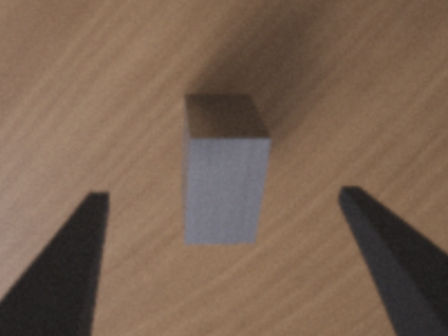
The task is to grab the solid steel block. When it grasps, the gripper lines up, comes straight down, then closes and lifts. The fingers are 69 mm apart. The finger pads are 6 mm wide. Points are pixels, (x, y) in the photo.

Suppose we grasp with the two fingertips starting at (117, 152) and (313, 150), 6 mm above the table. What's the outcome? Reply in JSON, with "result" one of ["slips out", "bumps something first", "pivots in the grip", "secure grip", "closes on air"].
{"result": "secure grip"}
